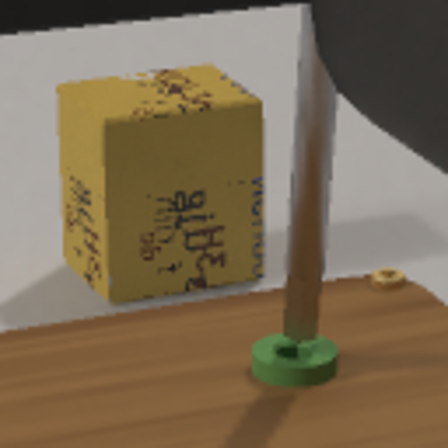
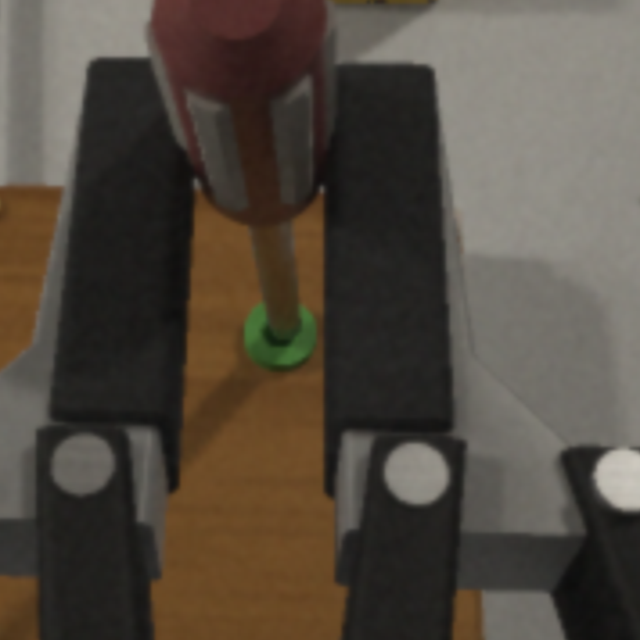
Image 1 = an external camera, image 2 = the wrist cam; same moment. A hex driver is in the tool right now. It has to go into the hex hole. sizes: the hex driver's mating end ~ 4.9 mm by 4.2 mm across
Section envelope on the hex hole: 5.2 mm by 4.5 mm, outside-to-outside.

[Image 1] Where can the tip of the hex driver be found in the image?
[300, 333]
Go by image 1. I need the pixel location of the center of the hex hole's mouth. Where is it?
[294, 349]
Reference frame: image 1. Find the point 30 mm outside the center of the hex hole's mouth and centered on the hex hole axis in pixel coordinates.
[295, 124]
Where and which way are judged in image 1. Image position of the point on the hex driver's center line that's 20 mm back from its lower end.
[309, 202]
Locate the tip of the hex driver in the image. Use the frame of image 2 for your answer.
[285, 326]
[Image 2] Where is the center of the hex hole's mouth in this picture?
[280, 331]
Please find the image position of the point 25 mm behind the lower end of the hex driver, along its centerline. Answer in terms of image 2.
[280, 291]
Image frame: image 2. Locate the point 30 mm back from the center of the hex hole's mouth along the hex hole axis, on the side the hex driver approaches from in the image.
[284, 238]
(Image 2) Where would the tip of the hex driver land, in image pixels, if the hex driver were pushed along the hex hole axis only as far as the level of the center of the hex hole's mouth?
[285, 332]
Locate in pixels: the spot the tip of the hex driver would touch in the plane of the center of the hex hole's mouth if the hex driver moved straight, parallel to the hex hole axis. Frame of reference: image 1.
[300, 349]
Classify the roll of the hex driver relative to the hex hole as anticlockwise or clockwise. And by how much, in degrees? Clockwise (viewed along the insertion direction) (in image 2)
Can't tell exactly from this view: probably between 9 deg clockwise and 19 deg anticlockwise. I'd look again from closer, or from another side.
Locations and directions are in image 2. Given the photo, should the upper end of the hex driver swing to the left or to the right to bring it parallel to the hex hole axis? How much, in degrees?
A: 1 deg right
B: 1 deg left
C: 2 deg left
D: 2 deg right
D
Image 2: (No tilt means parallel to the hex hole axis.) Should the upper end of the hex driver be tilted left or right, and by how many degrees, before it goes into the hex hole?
Right, 2 degrees
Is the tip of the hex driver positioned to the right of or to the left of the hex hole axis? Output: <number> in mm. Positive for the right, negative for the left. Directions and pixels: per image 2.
0.7
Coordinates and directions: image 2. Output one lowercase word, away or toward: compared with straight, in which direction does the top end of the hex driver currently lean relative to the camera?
toward
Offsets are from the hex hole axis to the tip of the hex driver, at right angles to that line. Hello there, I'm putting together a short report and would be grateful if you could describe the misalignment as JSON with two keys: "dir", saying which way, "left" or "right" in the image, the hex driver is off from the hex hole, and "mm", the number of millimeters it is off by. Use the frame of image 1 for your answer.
{"dir": "right", "mm": 0.7}
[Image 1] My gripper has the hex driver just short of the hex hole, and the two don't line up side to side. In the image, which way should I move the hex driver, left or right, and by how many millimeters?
Left, 0.7 mm
